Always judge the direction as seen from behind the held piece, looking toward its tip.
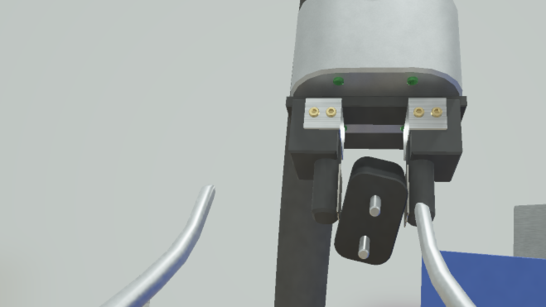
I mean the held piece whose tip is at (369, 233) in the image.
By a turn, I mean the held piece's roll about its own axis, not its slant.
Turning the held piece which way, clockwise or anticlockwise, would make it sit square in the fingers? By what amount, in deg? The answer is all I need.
Clockwise, 13 degrees

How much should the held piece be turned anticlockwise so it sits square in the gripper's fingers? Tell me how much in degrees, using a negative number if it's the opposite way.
-13
